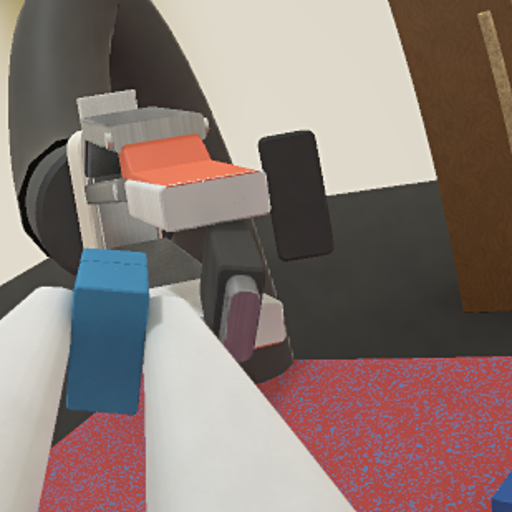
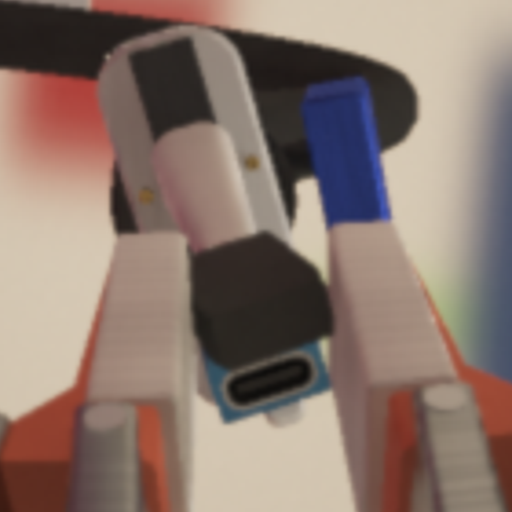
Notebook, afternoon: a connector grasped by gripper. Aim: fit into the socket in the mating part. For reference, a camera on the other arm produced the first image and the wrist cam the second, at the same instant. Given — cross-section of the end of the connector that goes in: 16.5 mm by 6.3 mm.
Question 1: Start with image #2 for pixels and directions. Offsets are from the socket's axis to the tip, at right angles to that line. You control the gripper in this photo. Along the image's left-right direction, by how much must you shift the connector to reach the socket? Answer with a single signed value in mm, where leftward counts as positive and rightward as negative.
-1.4 mm

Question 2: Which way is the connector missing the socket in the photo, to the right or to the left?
It's missing it to the left.

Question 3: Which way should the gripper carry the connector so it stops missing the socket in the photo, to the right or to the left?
It should carry it to the right.

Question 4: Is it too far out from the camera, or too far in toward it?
Too far in toward the camera, 26.9 mm.

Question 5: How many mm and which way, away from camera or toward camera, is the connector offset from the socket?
26.9 mm toward the camera.

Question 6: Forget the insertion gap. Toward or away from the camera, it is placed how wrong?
Too much toward the camera

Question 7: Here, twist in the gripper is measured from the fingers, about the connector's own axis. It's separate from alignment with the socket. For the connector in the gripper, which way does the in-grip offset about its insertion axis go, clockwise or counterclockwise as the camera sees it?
counterclockwise

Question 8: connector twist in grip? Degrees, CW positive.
-13°

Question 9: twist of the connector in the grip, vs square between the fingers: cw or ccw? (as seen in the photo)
ccw

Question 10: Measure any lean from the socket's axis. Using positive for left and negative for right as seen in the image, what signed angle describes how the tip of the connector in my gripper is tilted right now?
7°

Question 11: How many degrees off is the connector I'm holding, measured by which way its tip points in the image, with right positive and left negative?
-7°
